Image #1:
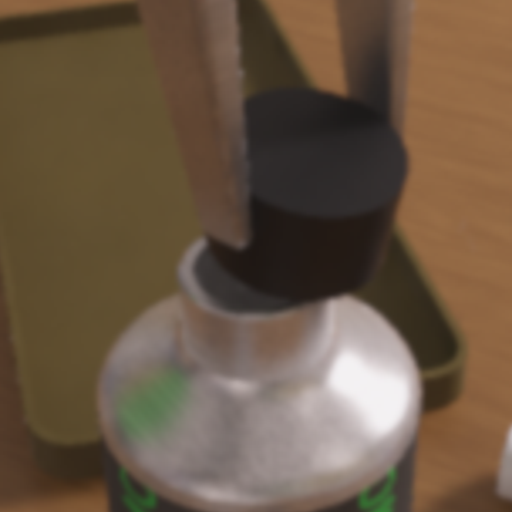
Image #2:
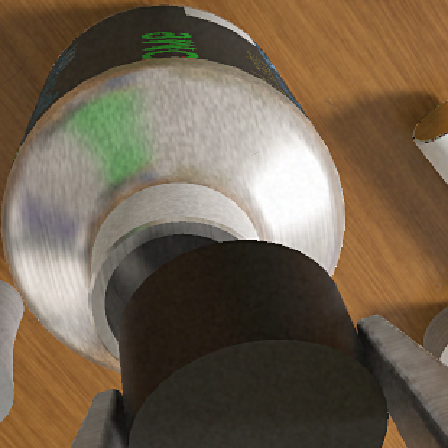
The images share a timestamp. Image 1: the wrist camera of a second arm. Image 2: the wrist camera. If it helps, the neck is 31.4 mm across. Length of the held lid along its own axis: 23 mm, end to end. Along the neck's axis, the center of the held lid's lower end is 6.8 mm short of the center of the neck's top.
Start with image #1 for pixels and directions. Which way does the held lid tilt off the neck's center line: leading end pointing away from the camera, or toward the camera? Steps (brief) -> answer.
If it were straight, the held lid would be seen about 53° from end-on
It's seen about 46° from end-on
Its tail end leans 53 - 46 = 7° toward the camera, so its leading end points away from the camera
Final answer: away

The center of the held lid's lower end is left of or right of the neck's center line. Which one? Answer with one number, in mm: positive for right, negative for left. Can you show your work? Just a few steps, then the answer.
Leading end at [294, 234], neck at [256, 267]
Gap along the axis ≈ 6.8 mm
Pushed straight on, it lands at [294, 261]
Its miss has a component of 38.6 px right
Scale that way ≈ 4.94 px/mm
Offset = 38.6 / 4.94 = 7.8 mm
Final answer: 7.8

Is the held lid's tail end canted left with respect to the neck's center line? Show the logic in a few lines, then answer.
Leading end at [294, 234]
20 mm back along its center line: [310, 160]
If it were straight, that would be at [294, 150]
The difference has a component of 15.9 px right
At about 5.22 px/mm, that's 15.9 / 5.22 = 3.0 mm
Its tail end leans asin(3.0 / 20) = 9° that way, so its leading end points left
Final answer: no

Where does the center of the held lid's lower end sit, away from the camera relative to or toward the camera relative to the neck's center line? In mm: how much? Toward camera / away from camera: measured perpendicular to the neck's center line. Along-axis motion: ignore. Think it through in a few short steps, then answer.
Image #1: leading end at [294, 234], neck at [256, 267]
Image #2: leading end at [231, 332], neck at [181, 304]
Let g be the gap along the axis, d the offset away from image #1's camera, and s the offset to the right in image #1
s ≈ 7.8 mm
In image #1 it looks 6.4 mm out along the axis: 0.79 g + 0.62 d - 0.01 s = 6.4
In image #2 it looks 5.4 mm out along the axis: 0.46 g - 0.75 d + 0.47 s = 5.4
Solving: g = 6.8 mm, d = 1.8 mm
Final answer: 1.8 mm away
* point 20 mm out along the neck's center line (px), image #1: [254, 185]
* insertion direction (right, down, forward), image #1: [0.02, 0.84, 0.54]
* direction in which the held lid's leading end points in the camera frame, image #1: [-0.13, 0.75, 0.65]
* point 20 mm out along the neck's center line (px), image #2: [187, 367]
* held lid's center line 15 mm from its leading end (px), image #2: [248, 398]
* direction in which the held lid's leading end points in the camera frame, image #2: [-0.10, -0.54, 0.83]
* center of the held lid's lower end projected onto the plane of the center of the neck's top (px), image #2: [227, 312]

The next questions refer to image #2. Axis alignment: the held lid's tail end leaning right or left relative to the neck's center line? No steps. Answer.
right

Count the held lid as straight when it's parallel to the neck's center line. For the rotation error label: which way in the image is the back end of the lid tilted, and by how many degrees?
Right, 3°

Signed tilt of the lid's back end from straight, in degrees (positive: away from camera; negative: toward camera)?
+12°

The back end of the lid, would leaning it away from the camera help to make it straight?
No
